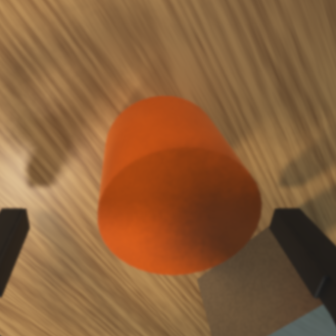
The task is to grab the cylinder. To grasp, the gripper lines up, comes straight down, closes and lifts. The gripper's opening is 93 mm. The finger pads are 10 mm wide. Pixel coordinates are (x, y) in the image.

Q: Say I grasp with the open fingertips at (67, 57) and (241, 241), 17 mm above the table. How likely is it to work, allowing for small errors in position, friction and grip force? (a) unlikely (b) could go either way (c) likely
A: c
